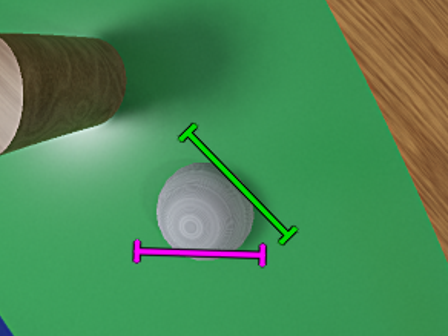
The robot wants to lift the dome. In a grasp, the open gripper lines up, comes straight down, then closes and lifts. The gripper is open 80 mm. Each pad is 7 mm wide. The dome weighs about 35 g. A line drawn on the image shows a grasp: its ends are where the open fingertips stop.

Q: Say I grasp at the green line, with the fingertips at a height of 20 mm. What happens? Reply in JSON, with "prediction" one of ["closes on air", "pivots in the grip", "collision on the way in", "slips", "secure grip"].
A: {"prediction": "closes on air"}
